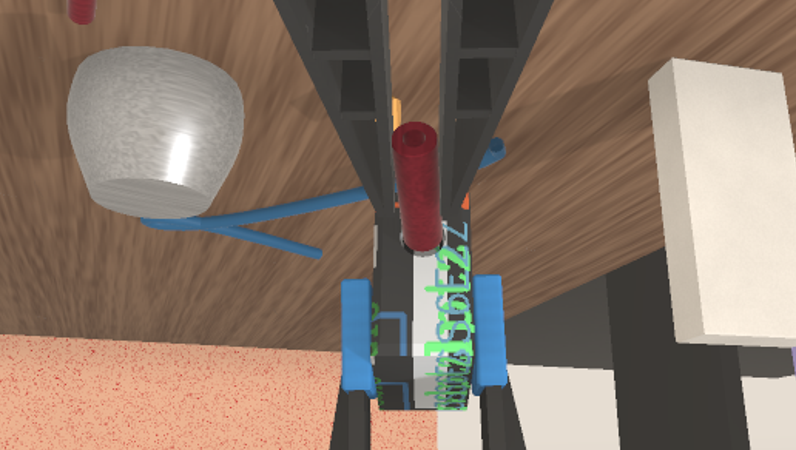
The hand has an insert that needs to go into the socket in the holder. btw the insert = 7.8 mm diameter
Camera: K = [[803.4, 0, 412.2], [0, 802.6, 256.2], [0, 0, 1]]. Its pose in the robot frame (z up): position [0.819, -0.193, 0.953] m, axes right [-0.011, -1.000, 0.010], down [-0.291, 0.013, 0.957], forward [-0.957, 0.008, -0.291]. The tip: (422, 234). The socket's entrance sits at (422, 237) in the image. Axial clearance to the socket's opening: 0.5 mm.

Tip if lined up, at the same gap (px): (422, 235)
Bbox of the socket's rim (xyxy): [400, 217, 445, 256]
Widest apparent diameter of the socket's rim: 45 px
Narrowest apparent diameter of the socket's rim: 39 px
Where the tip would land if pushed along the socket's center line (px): (422, 236)
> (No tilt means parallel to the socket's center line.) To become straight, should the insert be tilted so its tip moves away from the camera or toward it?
It should be tilted so its tip moves away from the camera.
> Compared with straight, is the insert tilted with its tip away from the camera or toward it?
It's tilted with its tip toward the camera.
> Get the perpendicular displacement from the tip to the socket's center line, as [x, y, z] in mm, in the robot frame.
[0.0, 0.0, 0.2]
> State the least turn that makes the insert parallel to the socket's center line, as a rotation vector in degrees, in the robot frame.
[-1, -4, -3]
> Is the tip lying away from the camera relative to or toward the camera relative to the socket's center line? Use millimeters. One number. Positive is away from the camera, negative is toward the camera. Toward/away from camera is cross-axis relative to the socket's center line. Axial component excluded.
0.2
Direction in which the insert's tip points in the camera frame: [0.06, 0.53, 0.84]
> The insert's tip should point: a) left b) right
a
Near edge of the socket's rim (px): (422, 257)
